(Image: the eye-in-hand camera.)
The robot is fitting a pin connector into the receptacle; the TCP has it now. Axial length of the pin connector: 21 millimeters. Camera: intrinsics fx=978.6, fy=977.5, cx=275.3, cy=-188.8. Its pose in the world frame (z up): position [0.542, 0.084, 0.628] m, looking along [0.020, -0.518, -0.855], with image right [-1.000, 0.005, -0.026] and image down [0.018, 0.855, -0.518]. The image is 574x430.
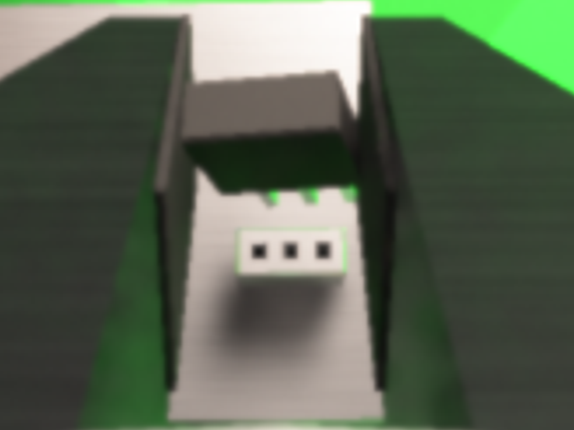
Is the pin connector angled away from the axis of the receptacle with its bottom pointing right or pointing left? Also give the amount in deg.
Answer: Right, 10°
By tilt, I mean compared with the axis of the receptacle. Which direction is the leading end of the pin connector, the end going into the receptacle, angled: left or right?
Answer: right
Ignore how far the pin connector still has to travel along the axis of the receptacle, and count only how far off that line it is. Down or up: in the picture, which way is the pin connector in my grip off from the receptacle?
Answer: up
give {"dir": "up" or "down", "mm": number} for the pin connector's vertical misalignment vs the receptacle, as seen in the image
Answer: {"dir": "up", "mm": 1}
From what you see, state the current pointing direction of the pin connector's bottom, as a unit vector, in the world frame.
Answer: [-0.18, 0.13, -0.97]
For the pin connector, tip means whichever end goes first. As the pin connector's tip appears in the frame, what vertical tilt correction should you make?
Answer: Tip tilted up
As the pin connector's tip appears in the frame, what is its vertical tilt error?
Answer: Tip tilted down
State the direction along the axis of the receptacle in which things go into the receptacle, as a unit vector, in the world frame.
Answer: [0.00, 0.00, -1.00]
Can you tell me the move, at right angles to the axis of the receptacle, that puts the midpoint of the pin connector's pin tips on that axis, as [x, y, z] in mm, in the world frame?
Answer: [2.1, 1.1, 0.0]
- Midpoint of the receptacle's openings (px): [291, 250]
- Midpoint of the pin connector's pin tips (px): [311, 198]
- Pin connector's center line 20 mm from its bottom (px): [261, 111]
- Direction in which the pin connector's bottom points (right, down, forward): [0.21, 0.61, 0.76]
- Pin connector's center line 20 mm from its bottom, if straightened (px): [313, 147]
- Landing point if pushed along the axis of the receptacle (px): [310, 239]
